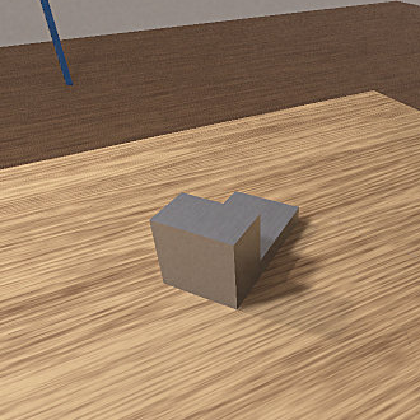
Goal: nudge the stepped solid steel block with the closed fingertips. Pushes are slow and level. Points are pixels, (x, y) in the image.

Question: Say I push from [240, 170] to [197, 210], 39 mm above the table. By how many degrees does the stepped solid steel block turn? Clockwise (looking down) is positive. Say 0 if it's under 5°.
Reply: -14
